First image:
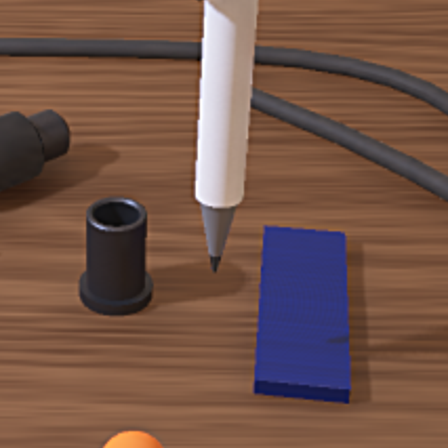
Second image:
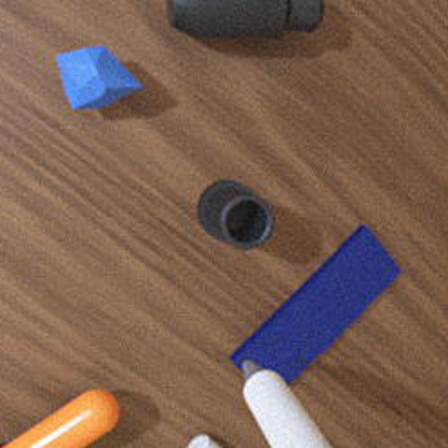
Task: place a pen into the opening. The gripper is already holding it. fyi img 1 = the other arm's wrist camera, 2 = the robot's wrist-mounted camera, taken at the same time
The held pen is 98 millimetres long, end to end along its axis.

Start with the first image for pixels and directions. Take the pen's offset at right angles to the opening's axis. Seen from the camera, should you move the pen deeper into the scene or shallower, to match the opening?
Deeper

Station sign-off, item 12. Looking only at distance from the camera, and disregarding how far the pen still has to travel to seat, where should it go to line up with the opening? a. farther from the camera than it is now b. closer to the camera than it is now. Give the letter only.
a

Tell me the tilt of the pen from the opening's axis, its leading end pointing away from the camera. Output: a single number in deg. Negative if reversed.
0

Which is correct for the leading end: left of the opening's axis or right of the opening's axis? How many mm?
Right, 24.0 mm

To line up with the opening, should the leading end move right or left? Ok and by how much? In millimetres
Left, 24.0 mm
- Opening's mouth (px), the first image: [116, 212]
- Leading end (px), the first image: [214, 271]
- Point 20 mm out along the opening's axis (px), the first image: [117, 144]
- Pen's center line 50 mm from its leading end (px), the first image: [226, 77]
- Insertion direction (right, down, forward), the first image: [0.01, 0.85, 0.53]
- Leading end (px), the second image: [243, 357]
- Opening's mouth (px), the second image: [248, 222]
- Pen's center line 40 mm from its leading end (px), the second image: [287, 426]
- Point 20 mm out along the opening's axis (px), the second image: [270, 236]
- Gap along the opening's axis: 4.6 mm
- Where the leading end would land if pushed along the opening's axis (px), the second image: [239, 351]
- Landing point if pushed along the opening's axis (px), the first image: [213, 287]
